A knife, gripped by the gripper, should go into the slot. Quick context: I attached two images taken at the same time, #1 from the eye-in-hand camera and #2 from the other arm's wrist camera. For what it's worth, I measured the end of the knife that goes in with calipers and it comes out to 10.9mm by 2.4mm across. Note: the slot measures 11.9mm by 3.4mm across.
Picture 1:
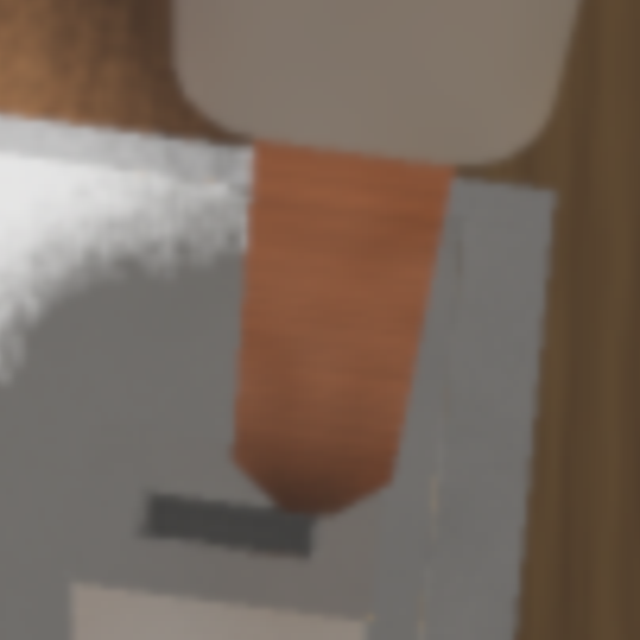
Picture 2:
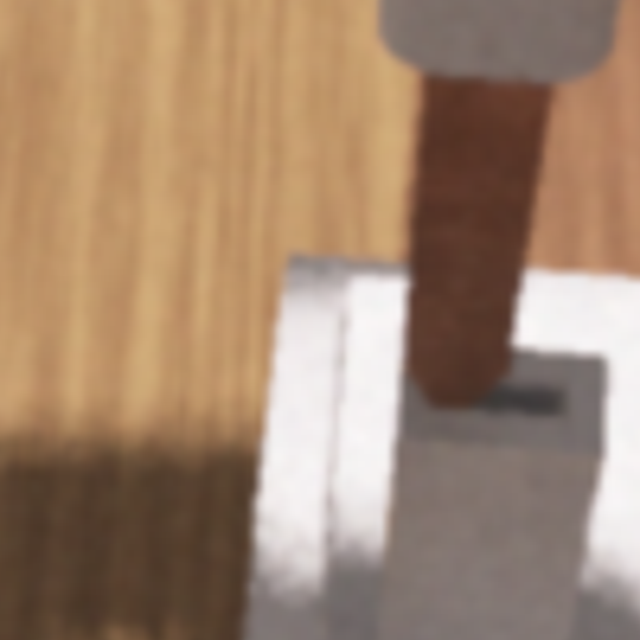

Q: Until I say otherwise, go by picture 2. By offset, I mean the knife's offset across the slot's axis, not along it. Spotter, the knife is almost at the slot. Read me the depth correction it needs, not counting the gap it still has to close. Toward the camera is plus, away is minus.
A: -2.1 mm

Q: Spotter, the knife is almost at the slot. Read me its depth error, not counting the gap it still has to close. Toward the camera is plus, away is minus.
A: +2.1 mm

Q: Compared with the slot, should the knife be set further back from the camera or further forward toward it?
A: Further back

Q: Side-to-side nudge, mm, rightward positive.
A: 5.1 mm

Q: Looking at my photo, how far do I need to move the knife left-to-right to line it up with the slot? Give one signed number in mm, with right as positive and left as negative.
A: +5.1 mm

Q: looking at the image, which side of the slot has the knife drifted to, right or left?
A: left
